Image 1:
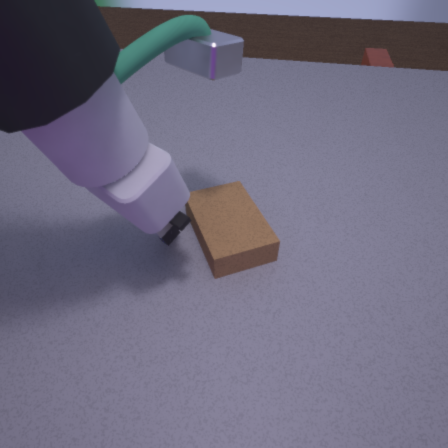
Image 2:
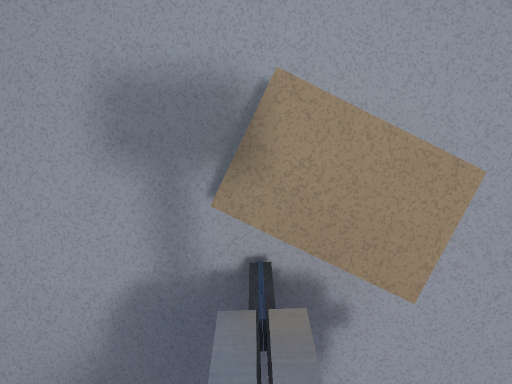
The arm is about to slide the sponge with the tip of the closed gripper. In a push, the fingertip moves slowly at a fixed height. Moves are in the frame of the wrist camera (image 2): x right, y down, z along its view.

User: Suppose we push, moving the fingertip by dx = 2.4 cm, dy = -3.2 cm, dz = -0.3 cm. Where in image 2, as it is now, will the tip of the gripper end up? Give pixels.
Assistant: (312, 209)

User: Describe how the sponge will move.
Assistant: It slides along with almost no turn.
